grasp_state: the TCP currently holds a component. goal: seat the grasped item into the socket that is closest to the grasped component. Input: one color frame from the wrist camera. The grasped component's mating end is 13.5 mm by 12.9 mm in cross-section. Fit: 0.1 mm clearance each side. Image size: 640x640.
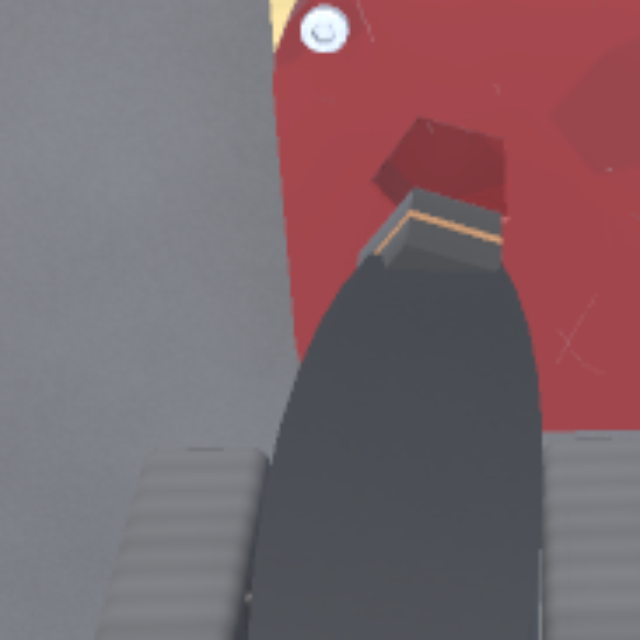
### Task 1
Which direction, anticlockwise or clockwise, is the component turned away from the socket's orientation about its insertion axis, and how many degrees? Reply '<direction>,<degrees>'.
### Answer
clockwise,3
